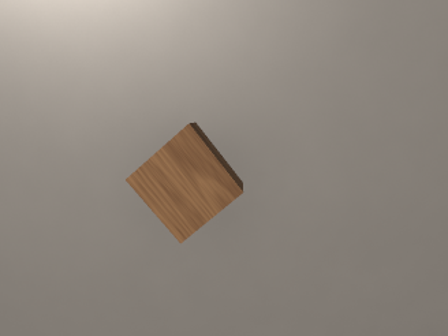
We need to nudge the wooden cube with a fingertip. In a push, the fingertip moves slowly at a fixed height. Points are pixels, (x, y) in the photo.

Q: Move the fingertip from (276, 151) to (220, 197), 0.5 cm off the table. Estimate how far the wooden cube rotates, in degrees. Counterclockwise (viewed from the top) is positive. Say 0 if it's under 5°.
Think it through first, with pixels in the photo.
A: In the photo, it goes mostly left.
The center of mass is at (188, 181). Projected to the push's height, it's at (191, 177).
The push's line passes below the center of mass.
Pushing left, below the center of mass, turns it clockwise.
Answer: -41
